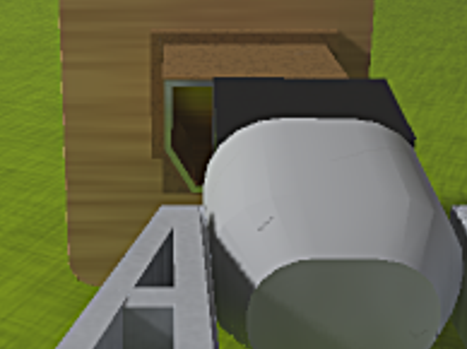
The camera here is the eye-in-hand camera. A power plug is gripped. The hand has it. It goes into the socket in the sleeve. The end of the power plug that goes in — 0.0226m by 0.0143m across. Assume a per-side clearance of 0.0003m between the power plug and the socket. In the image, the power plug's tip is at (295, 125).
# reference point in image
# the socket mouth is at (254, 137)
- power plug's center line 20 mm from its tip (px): (315, 207)
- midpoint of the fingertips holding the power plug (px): (324, 254)
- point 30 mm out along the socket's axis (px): (283, 242)
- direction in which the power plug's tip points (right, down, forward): [0.03, -0.39, 0.92]
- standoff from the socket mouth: 0.004 m
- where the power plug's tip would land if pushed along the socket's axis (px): (291, 115)
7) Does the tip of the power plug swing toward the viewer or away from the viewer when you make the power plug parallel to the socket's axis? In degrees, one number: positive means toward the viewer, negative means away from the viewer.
-6
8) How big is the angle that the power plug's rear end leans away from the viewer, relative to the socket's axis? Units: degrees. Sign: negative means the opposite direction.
6
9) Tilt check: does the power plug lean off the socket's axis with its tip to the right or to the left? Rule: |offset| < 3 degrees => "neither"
right
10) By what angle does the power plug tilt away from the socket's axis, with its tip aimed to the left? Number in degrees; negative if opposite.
-4
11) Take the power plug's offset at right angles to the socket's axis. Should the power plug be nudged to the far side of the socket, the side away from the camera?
Yes
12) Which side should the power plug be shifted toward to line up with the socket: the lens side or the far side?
the far side
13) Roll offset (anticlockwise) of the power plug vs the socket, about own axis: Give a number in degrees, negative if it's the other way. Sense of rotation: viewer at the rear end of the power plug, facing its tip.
0
